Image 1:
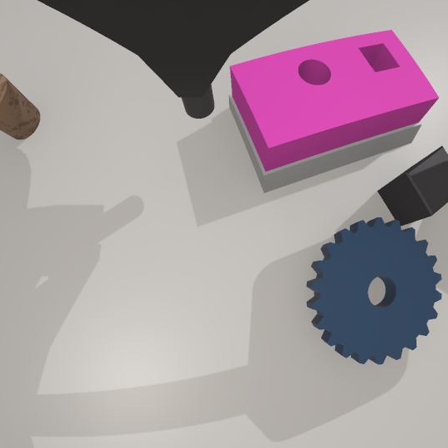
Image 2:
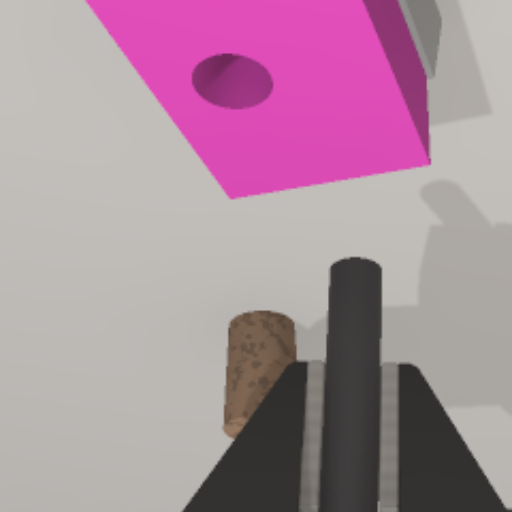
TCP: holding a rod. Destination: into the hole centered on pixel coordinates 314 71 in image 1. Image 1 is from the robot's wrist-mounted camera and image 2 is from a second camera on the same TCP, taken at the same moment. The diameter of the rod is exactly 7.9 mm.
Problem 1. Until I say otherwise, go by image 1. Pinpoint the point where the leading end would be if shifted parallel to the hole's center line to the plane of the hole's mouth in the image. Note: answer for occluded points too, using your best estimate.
(202, 119)
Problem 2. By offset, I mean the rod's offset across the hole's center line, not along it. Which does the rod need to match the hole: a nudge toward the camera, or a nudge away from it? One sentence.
It needs a nudge away from the camera.
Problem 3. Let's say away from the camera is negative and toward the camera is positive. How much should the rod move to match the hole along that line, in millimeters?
-19.7 mm
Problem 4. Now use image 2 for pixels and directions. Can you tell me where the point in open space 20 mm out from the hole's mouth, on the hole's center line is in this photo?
(214, 216)
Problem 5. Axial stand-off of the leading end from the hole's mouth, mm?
6.8 mm
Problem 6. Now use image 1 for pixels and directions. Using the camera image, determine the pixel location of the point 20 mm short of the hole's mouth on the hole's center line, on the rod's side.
(325, 25)
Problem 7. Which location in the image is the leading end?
(199, 106)
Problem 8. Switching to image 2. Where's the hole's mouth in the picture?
(232, 82)
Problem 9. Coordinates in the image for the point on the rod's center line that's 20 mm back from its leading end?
(352, 395)
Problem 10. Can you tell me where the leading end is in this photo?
(355, 270)
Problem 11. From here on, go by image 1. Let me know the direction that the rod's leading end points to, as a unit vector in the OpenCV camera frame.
[0.11, 0.23, 0.97]
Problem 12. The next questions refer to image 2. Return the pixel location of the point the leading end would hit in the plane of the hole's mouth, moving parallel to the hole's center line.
(356, 232)
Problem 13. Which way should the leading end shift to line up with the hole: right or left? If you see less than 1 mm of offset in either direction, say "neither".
Left
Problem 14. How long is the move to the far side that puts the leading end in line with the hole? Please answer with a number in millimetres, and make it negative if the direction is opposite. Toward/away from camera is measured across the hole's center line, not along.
-32.5
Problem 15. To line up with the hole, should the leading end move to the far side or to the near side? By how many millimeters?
32.5 mm to the near side
